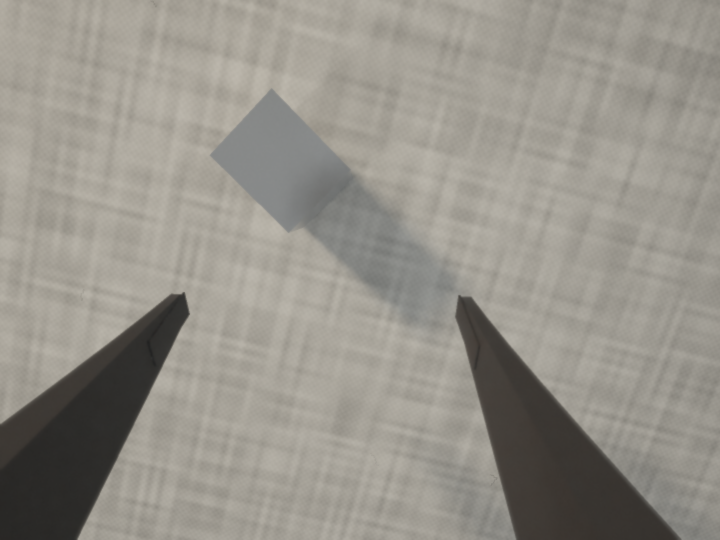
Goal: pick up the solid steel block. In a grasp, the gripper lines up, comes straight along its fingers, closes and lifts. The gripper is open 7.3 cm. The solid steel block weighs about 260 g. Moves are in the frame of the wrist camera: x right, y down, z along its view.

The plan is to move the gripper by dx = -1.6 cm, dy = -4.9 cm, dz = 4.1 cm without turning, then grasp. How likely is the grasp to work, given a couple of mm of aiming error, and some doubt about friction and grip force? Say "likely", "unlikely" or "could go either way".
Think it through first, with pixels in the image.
Open fingertips: (190, 162) and (387, 164)
Their height above the table: 1.0 cm
Way in: clear.
The fingers overlap it by 2.8 cm from their tips.
Width at the pads: 4.3 cm
Once gripped, the pads press on it head-on.
Weight: about 260 g
Center of mass: (289, 167)
The pads can hold that.
Answer: likely

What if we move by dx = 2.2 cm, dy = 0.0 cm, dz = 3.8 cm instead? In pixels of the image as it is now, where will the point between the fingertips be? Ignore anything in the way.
(391, 295)

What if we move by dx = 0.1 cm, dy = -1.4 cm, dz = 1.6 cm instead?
(328, 254)

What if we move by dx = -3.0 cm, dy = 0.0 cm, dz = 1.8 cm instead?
(231, 299)

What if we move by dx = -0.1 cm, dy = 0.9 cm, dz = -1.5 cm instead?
(312, 348)

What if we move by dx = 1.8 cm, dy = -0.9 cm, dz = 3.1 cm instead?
(381, 270)

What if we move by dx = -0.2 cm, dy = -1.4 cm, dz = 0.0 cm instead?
(316, 253)
